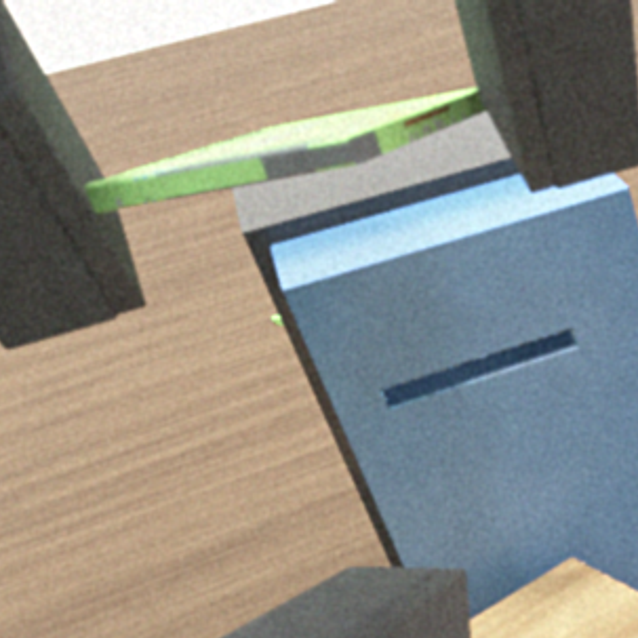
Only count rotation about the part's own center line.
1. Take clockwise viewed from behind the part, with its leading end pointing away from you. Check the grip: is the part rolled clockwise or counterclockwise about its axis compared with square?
Clockwise
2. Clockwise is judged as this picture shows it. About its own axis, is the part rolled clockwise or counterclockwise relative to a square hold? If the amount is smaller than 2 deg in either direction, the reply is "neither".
Clockwise
